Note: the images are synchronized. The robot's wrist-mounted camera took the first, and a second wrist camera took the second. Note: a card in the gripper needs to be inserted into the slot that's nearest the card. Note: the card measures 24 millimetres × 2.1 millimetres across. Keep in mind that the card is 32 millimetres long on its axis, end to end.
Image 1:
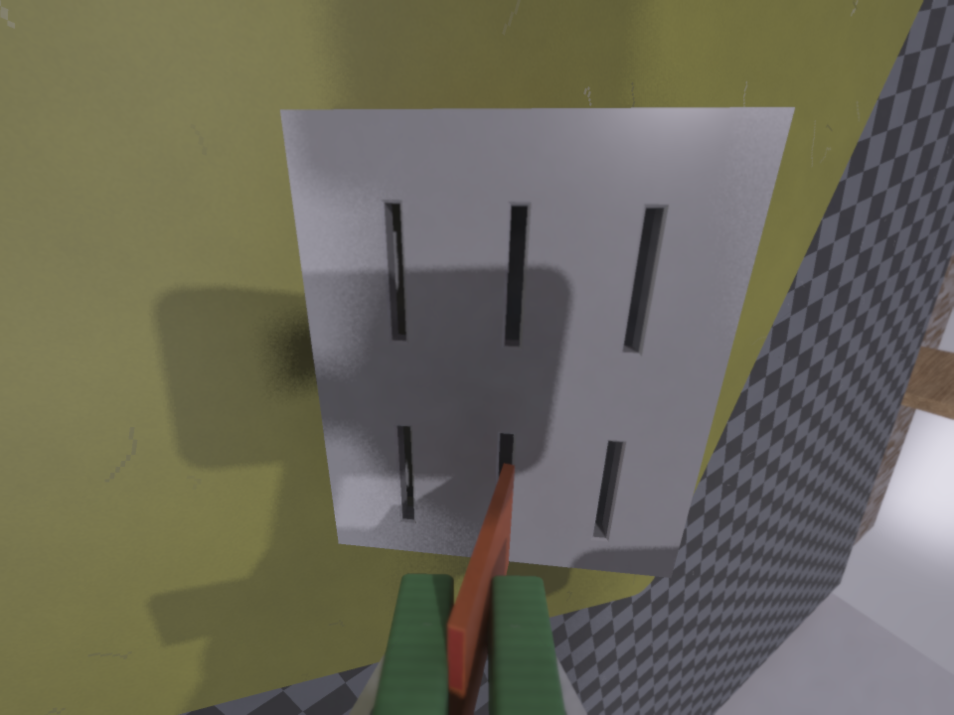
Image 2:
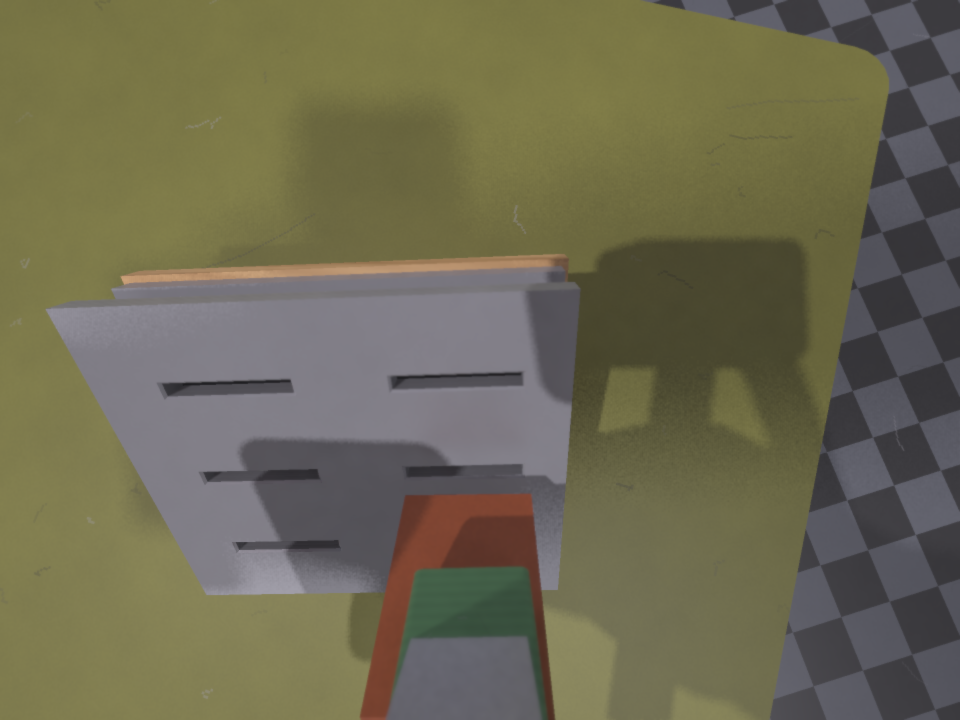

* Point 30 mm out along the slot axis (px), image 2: (453, 622)
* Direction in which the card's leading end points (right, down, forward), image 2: [0.02, -0.58, 0.82]

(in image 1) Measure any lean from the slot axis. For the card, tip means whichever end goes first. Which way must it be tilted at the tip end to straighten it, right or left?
left

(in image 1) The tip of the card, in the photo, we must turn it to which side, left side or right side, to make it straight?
left
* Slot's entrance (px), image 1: (504, 484)
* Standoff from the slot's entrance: 8 mm
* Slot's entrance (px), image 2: (464, 472)
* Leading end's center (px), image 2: (468, 497)

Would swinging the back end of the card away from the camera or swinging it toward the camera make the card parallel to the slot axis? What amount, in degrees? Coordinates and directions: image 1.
Away, 0.8 degrees
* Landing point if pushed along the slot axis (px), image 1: (507, 489)
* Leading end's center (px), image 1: (506, 515)
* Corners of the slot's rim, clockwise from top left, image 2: (404, 468), (522, 465), (522, 476), (406, 478)

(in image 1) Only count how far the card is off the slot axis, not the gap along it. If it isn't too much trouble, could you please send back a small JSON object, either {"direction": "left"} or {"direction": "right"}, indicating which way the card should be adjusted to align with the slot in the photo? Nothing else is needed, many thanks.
{"direction": "left"}

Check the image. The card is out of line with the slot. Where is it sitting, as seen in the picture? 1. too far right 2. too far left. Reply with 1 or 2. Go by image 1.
1

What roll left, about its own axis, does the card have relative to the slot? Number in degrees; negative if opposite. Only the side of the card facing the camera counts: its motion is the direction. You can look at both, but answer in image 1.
0.0

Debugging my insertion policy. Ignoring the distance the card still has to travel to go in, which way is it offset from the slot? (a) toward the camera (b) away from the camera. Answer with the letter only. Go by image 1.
b

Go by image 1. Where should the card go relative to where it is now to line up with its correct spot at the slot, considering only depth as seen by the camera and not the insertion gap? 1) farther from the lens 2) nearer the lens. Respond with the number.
2
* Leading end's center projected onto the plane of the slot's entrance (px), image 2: (469, 469)
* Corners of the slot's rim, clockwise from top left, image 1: (499, 434), (514, 435), (508, 530), (495, 529)
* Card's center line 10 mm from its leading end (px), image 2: (465, 548)
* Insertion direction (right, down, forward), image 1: [0.10, -0.34, 0.94]
